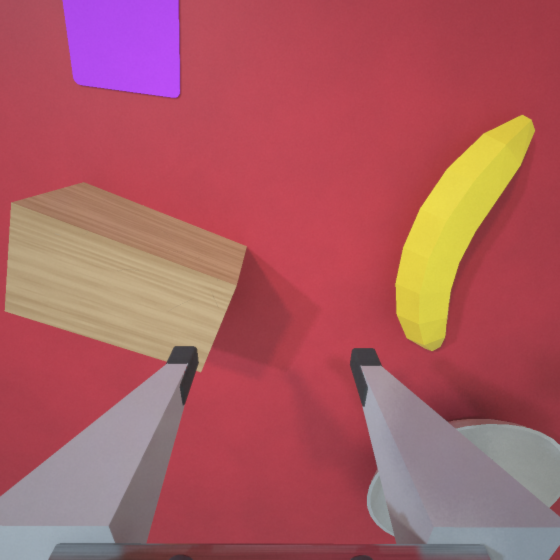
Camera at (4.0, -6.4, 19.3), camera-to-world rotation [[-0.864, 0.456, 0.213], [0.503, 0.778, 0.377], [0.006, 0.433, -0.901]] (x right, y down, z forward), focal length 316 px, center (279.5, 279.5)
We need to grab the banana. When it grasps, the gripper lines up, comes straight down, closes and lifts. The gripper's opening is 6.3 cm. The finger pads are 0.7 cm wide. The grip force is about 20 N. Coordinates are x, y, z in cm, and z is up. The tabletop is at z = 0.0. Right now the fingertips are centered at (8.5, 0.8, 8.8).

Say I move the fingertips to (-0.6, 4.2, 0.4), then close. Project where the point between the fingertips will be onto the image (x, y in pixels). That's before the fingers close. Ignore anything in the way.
(426, 248)

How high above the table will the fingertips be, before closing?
0.4 cm

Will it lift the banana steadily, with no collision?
Yes

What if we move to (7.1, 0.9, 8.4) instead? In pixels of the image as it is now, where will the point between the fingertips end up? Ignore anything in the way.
(303, 336)

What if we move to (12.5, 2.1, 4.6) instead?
(226, 351)

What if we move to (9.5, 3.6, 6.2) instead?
(285, 368)

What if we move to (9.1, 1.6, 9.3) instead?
(271, 383)

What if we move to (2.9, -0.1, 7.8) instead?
(383, 265)

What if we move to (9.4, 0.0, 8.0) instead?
(247, 338)

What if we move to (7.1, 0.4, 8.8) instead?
(297, 336)
